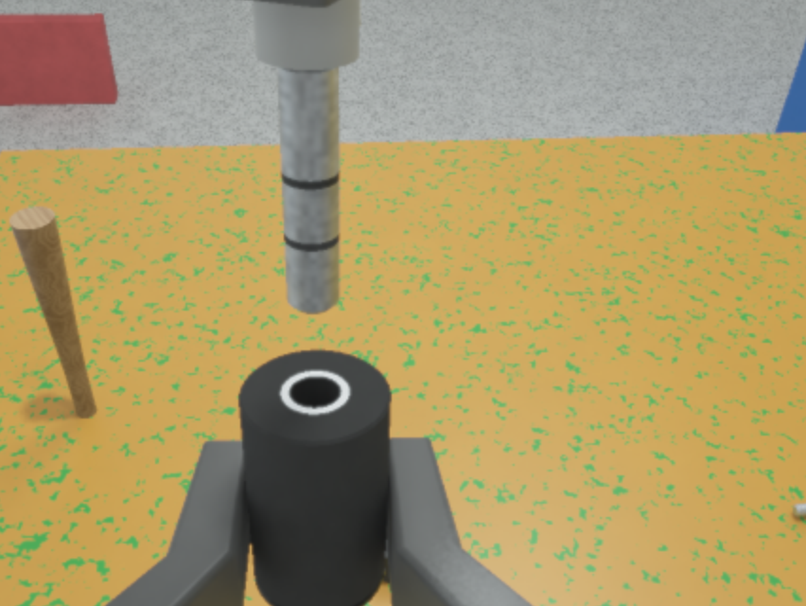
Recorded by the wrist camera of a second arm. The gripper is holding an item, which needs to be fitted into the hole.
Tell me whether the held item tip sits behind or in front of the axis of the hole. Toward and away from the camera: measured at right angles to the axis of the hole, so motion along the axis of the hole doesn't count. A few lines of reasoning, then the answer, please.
Tip at x=313, y=304, hole at x=315, y=392
Gap along the axis ≈ 11.2 mm
Pushed straight in, it lands at x=315, y=378
Its miss has a component of 13.6 px away from the viewer
Scale that way ≈ 4.84 px/mm
Offset = 13.6 / 4.84 = 2.8 mm
Answer: Behind
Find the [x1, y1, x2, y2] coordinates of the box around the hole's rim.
[288, 376, 341, 408]
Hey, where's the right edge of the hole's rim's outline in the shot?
x=341, y=391
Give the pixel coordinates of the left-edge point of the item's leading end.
x=295, y=304
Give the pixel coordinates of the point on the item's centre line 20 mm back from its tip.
x=309, y=147
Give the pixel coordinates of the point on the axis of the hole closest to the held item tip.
x=313, y=317
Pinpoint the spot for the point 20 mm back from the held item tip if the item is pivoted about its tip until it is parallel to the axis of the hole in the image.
x=309, y=147
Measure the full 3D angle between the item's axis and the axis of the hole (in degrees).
0 deg
